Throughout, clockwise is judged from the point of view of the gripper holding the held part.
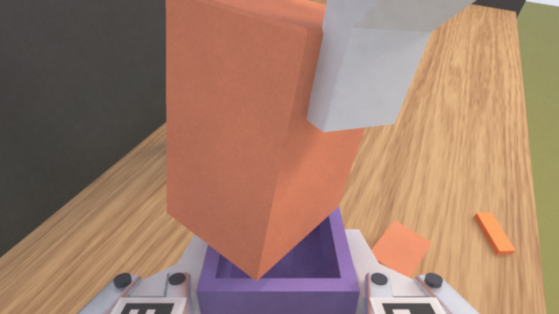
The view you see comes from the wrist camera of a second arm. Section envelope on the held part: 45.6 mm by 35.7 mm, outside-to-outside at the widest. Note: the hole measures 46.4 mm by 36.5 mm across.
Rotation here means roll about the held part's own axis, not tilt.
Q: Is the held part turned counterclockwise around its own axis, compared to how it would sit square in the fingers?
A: Yes
